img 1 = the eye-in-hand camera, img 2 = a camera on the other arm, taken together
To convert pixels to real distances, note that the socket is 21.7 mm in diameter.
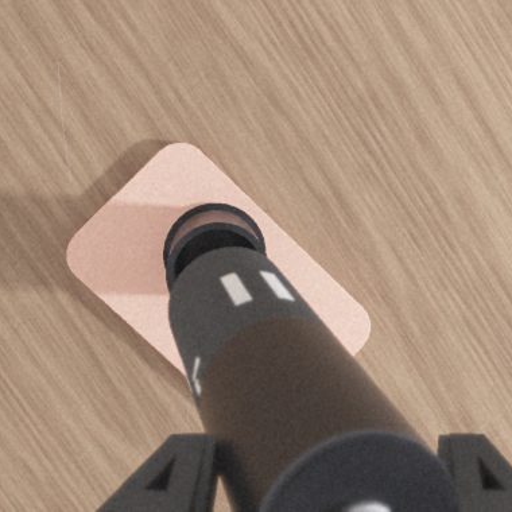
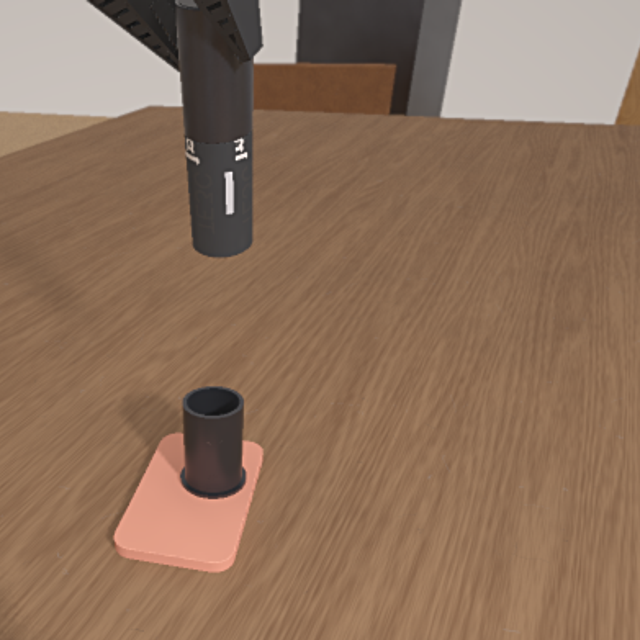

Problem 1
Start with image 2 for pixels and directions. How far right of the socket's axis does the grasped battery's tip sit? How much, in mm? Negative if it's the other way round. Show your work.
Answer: Tip at x=222, y=242, socket at x=213, y=401
Gap along the axis ≈ 62.6 mm
Pushed straight in, it lands at x=221, y=399
Its miss has a component of 8.7 px right
Scale that way ≈ 2.47 px/mm
Offset = 8.7 / 2.47 = 3.5 mm
So: 3.5
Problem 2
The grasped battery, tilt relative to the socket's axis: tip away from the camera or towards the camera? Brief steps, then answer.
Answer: If it were straight, the grasped battery would be seen about 72° from end-on
It's seen about 61° from end-on
Its tail end leans 72 - 61 = 11° towards the camera, so its tip points away from the camera
So: away
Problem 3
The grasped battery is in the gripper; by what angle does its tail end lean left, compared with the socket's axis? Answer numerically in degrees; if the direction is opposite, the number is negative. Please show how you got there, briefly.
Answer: Tip at x=222, y=242
50 mm back along its center line: x=216, y=80
If it were straight, that would be at x=223, y=72
The difference has a component of 6.8 px left
At about 3.41 px/mm, that's 6.8 / 3.41 = 2.0 mm
Its tail end leans asin(2.0 / 50) = 2° that way, so its tip points right
So: 2
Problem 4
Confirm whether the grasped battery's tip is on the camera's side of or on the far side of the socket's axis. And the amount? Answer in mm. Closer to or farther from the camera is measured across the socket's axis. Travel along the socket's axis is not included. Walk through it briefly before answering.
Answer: Tip at x=222, y=242, socket at x=213, y=401
Gap along the axis ≈ 62.6 mm
Pushed straight in, it lands at x=221, y=399
Its miss has a component of 2.4 px away from the camera
Scale that way ≈ 1.28 px/mm
Offset = 2.4 / 1.28 = 1.9 mm
So: 1.9 mm to the far side
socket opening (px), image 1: x=218, y=273
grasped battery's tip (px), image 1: x=229, y=305
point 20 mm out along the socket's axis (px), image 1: x=220, y=287
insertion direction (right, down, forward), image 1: [-0.19, -0.01, 0.98]
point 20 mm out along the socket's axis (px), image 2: x=212, y=356
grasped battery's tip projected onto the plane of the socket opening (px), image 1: x=219, y=257
